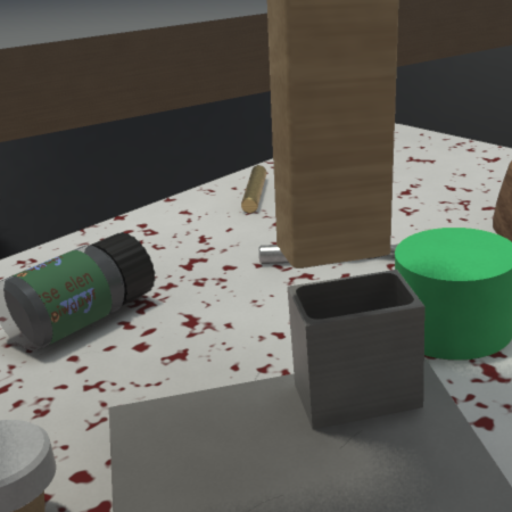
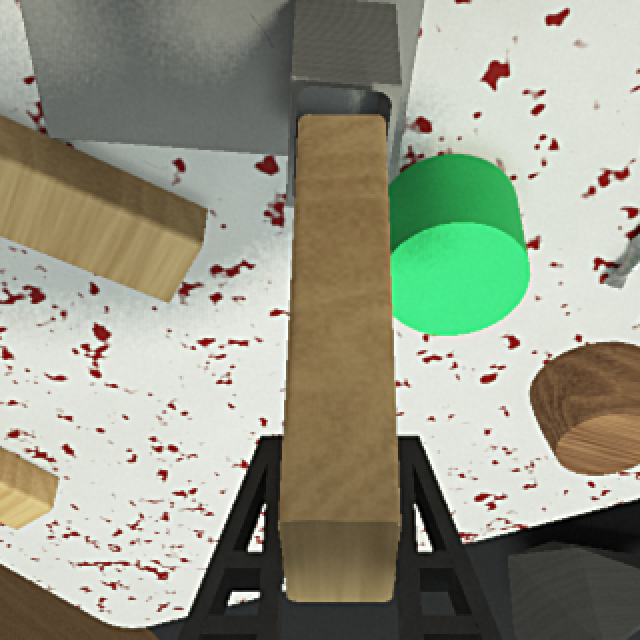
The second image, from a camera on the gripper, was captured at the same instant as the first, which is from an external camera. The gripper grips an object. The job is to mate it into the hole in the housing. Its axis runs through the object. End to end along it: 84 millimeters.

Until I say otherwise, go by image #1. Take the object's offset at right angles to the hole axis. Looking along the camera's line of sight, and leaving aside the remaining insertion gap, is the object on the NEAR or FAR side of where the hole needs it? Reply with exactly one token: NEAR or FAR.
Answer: NEAR

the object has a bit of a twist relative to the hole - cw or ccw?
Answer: ccw

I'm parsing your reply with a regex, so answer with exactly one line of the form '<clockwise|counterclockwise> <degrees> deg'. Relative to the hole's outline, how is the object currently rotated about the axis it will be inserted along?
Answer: counterclockwise 5 deg

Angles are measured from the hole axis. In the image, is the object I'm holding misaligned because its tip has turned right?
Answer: No

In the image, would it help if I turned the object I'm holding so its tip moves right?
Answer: Yes

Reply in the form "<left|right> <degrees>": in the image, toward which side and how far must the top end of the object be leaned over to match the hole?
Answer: left 2

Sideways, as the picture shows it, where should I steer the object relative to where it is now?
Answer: Further right

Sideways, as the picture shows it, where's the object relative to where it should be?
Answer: Too far left

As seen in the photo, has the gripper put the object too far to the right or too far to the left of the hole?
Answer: It has put it too far to the left.
